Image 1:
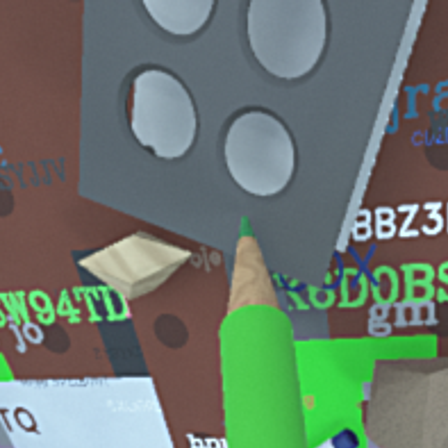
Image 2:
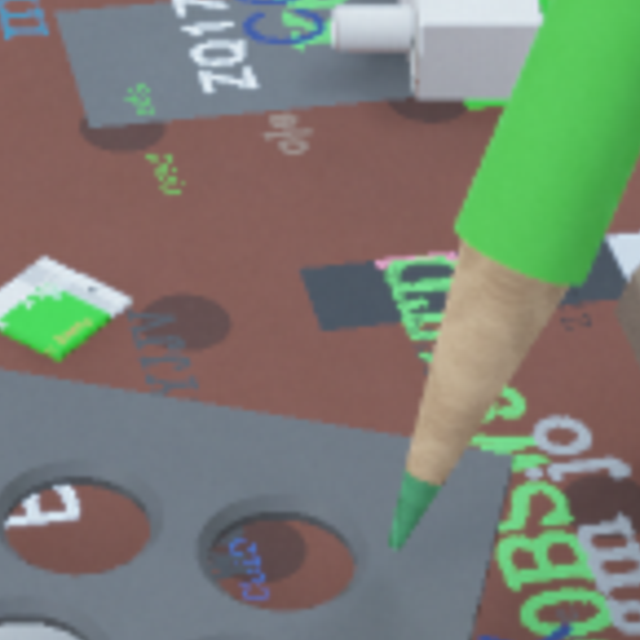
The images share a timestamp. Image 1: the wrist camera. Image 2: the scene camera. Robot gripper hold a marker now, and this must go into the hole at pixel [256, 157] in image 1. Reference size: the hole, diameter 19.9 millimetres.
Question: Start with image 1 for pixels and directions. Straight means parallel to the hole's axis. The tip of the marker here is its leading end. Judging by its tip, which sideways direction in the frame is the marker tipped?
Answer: Left
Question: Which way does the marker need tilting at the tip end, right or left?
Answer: Right
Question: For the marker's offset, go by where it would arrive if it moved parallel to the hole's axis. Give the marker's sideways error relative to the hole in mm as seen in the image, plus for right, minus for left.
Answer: -3.5 mm
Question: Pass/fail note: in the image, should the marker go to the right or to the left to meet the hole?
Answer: To the right
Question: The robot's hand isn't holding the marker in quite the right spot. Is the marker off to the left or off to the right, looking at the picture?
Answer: It's off to the left.
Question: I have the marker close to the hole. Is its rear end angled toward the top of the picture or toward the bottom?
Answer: Bottom
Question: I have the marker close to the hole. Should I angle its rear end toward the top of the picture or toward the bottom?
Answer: Top
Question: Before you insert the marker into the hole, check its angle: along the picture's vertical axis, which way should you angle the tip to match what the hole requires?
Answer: Down
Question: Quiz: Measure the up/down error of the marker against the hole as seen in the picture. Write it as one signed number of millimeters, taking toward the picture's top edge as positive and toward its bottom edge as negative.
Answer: -14.6 mm
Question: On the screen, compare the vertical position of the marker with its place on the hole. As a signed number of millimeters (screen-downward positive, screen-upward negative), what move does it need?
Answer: -14.6 mm
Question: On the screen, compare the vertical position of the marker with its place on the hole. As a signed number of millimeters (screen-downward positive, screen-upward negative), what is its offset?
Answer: +14.6 mm
